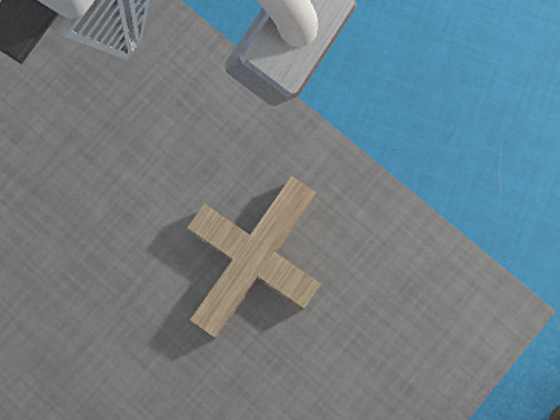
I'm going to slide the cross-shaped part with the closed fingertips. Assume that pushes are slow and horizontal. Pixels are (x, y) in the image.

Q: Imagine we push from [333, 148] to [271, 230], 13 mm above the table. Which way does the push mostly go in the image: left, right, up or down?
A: down

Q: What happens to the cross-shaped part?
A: It slides along with almost no turn.
